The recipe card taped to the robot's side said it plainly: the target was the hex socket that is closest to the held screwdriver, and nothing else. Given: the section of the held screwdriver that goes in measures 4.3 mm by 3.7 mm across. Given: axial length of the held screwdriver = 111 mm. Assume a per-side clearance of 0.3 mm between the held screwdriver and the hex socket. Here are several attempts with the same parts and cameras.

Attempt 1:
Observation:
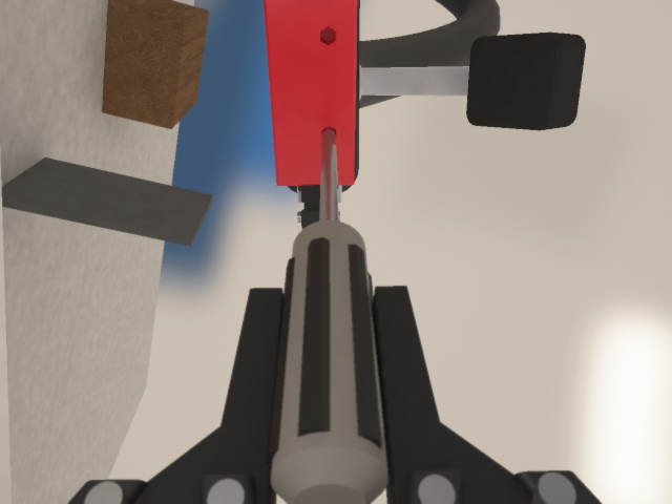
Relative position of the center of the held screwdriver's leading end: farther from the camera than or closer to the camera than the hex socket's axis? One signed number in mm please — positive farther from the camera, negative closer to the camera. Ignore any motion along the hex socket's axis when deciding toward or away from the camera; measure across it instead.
-2
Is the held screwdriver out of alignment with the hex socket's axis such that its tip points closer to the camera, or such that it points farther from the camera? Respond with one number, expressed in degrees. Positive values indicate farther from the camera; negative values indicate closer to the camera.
-2

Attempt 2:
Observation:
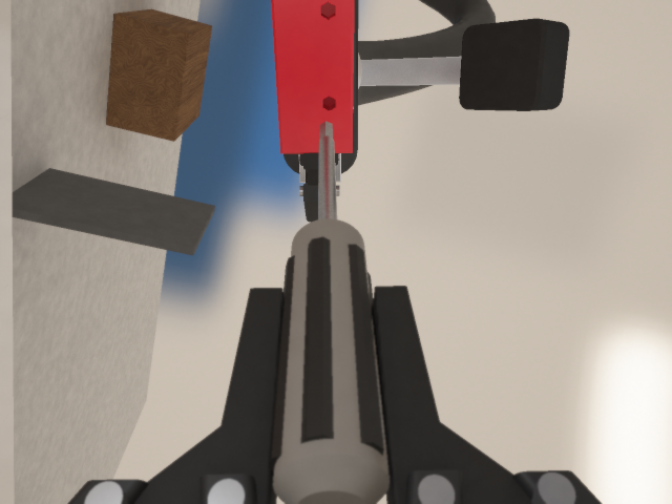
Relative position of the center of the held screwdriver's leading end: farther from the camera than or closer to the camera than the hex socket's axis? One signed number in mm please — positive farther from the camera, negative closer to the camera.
-1
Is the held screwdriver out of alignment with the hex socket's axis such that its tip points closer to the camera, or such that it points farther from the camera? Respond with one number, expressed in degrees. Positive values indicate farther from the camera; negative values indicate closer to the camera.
-6

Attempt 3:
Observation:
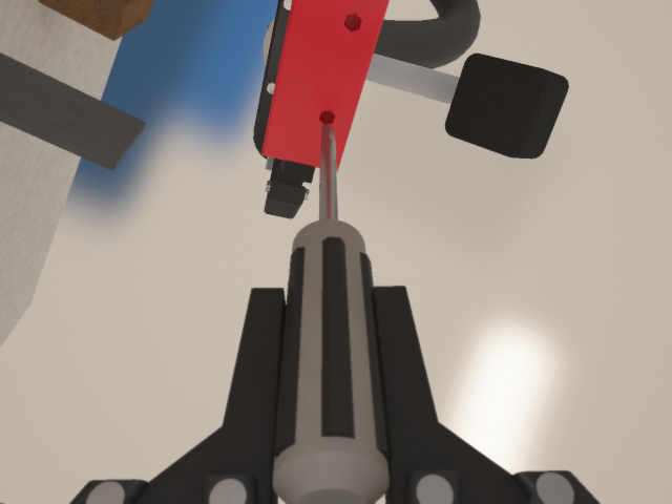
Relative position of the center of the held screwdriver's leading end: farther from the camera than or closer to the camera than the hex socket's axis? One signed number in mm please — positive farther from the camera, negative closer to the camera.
0
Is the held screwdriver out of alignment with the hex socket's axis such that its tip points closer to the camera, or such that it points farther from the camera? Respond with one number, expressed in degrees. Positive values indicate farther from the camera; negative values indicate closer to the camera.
0

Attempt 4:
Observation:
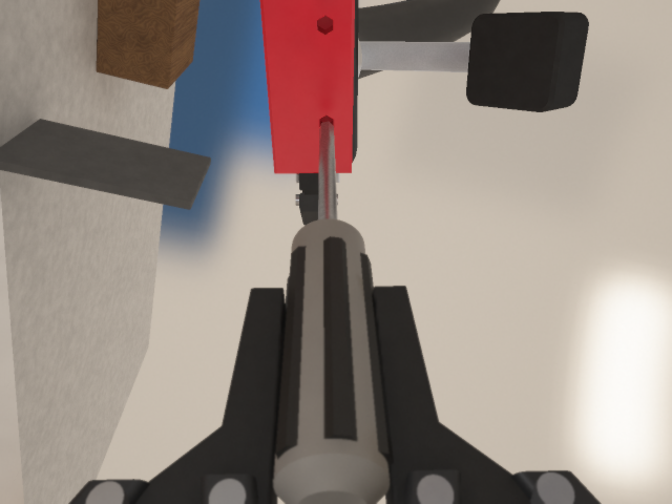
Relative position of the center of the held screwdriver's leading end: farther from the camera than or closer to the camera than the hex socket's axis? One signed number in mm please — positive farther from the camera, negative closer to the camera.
-2
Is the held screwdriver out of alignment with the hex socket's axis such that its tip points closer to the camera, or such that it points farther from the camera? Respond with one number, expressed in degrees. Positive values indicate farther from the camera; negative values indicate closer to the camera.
0

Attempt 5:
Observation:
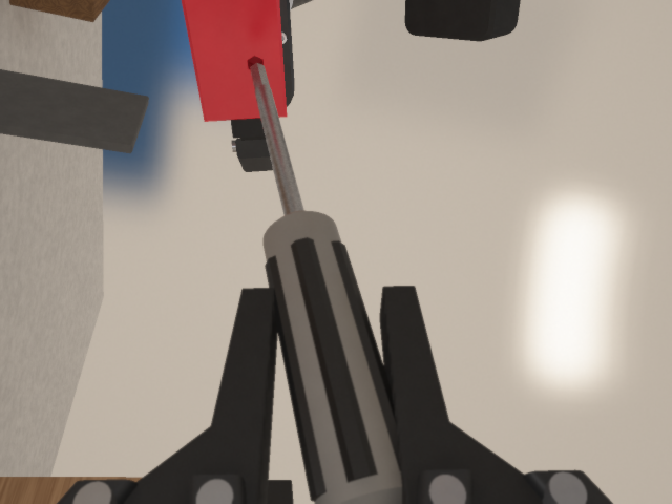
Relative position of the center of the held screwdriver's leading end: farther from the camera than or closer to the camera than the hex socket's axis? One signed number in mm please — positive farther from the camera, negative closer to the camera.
-4
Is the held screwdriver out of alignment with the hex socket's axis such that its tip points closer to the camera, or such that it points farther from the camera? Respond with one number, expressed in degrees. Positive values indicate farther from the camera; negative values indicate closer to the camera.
-7

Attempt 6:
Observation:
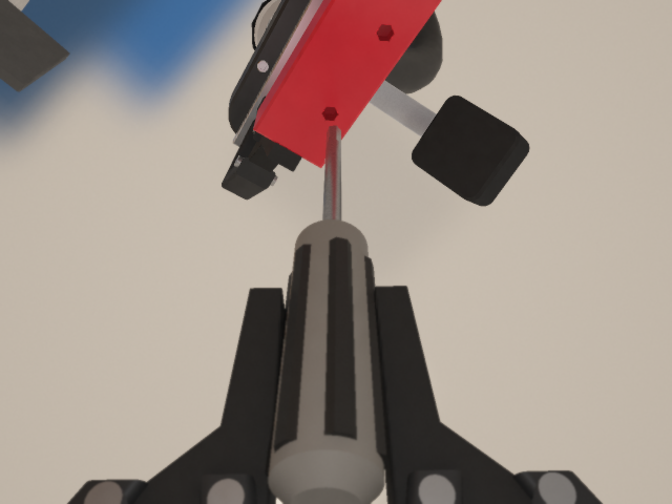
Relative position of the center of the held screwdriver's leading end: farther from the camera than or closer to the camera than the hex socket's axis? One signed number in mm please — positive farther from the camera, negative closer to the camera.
1
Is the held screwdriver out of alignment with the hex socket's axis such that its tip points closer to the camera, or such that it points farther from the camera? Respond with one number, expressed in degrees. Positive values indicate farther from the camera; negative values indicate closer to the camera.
1

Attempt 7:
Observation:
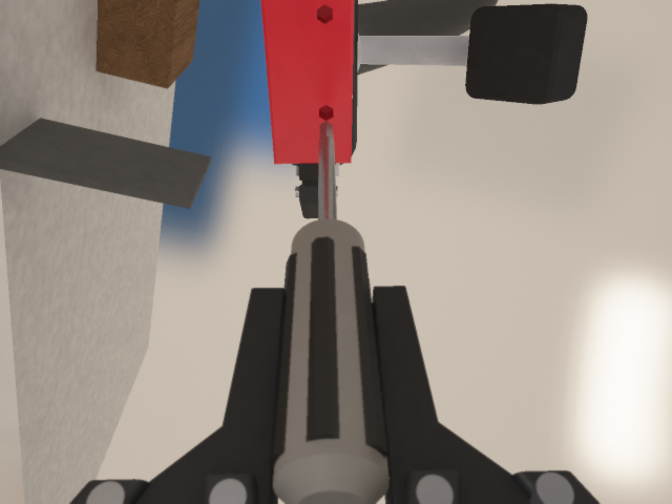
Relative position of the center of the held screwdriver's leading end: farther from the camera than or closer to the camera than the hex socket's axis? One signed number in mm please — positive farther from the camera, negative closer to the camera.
0
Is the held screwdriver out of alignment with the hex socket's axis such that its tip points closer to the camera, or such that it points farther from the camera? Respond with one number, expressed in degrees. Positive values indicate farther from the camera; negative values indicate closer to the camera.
0
